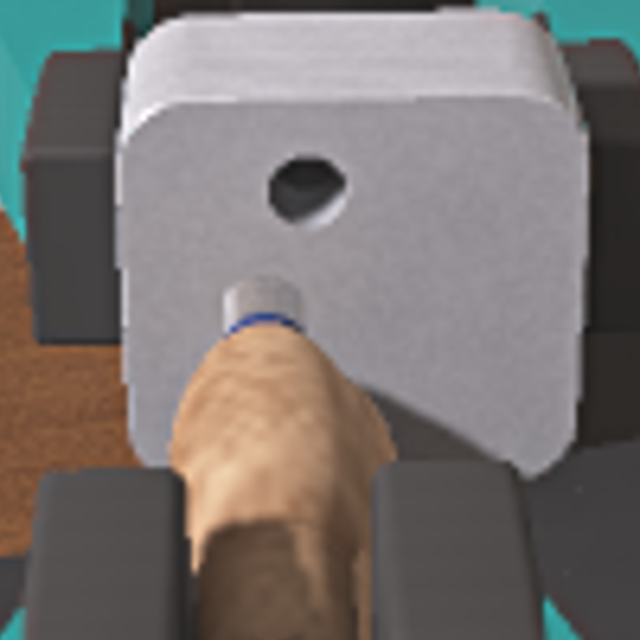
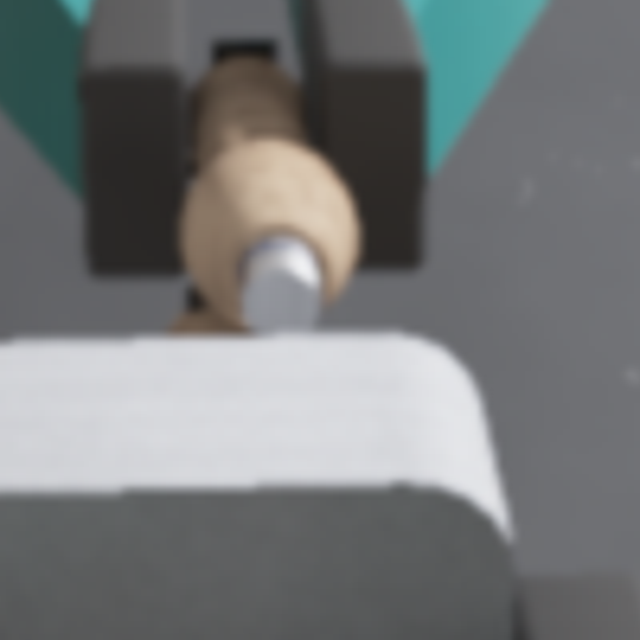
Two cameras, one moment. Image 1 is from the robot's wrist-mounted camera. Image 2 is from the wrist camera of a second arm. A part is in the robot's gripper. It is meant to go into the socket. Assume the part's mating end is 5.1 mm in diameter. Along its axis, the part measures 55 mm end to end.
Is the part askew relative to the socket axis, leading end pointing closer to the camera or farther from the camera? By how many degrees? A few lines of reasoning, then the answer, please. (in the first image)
Leading end at (263, 306)
20 mm back along its center line: (272, 514)
If it were straight, that would be at (265, 473)
The difference has a component of 43.5 px farther from the camera
At about 15.1 px/mm, that's 43.5 / 15.1 = 2.9 mm
Its back end leans asin(2.9 / 20) = 8° that way, so its leading end points closer to the camera
=> 8 deg closer

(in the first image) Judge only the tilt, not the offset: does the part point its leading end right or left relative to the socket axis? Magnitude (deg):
1 deg left

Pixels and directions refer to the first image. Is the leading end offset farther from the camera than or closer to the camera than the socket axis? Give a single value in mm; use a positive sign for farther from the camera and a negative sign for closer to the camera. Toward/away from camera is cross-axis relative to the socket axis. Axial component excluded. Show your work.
The first image: leading end at (263, 306), socket at (307, 192)
The second image: leading end at (281, 305), socket at (238, 453)
Let g be the gap along the axis, d the offset away from the first image's camera, and s the offset to the right in the first image
s ≈ -3.1 mm
In the first image it looks 7.0 mm out along the axis: 0.42 g + 0.91 d + 0.02 s = 7.0
In the second image it looks 9.0 mm out along the axis: 0.49 g - 0.87 d + 0.04 s = 9.0
Solving: g = 17.8 mm, d = -0.5 mm
=> -0.5
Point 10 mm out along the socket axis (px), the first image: (310, 256)
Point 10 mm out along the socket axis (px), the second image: (234, 370)
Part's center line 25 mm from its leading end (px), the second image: (261, 199)
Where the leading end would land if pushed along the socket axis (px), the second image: (295, 445)
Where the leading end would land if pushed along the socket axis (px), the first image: (262, 187)
